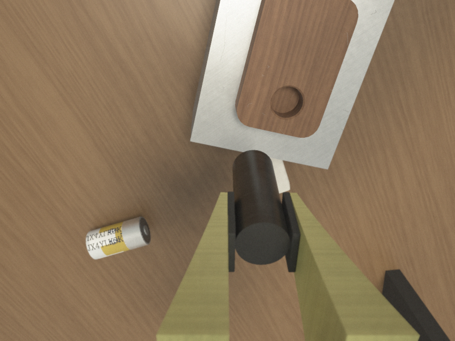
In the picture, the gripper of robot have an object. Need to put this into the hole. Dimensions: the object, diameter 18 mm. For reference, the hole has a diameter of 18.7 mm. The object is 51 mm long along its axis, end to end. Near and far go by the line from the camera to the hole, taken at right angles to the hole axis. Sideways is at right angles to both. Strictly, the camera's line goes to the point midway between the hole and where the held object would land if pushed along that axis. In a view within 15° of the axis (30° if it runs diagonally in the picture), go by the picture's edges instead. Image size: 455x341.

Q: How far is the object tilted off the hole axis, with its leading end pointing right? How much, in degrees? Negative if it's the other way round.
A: 5

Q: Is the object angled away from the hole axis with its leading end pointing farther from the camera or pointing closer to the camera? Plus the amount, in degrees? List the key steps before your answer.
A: Leading end at [252, 167]
50 mm back along its center line: [262, 242]
If it were straight, that would be at [271, 233]
The difference has a component of 5.0 px farther from the camera
At about 2.53 px/mm, that's 5.0 / 2.53 = 2.0 mm
Its back end leans asin(2.0 / 50) = 2° that way, so its leading end points closer to the camera
Final answer: closer, 2°
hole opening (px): [287, 102]
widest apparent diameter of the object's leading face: 40 px
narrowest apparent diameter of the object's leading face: 35 px
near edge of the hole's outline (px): [281, 88]
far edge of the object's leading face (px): [261, 183]
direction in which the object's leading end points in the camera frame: [0.00, -0.50, 0.87]
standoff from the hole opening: 61.0 mm
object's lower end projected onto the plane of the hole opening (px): [240, 124]
